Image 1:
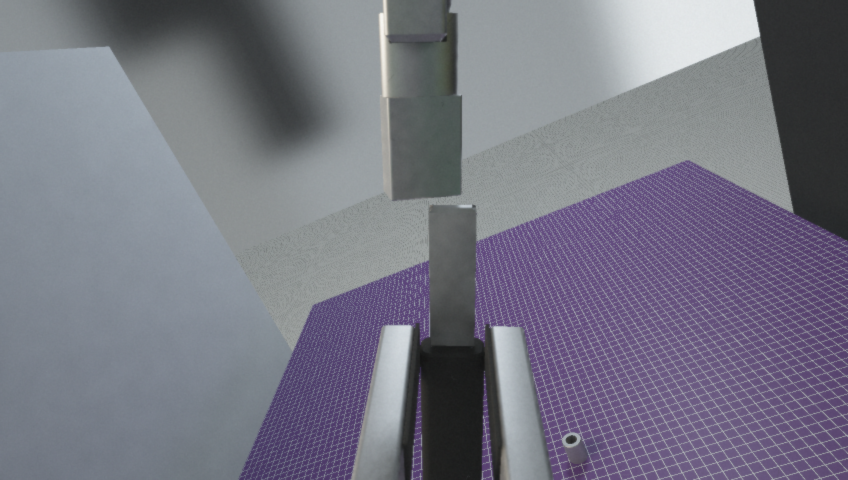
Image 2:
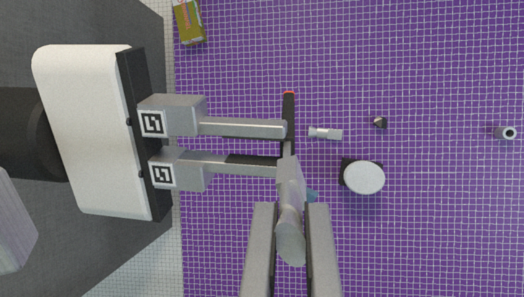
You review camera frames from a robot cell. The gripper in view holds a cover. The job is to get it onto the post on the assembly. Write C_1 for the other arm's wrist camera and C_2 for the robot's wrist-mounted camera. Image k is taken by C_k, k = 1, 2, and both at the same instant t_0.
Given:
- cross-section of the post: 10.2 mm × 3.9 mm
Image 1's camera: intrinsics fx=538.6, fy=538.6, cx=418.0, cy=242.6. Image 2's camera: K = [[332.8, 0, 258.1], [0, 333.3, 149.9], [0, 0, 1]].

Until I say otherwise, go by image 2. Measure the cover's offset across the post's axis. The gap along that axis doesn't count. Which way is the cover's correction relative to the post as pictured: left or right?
Left
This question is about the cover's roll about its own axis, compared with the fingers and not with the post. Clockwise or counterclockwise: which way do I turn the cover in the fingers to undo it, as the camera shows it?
clockwise
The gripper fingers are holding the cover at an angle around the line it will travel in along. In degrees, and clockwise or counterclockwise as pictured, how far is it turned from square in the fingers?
17 degrees, counterclockwise
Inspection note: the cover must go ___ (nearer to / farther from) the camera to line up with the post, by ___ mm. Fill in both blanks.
Farther from, 7 mm
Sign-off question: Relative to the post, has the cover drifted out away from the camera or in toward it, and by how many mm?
In toward the camera, 7 mm
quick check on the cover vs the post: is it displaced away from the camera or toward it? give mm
toward the camera, 7 mm
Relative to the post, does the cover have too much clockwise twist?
No.
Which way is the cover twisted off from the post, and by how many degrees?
Counterclockwise, 17°
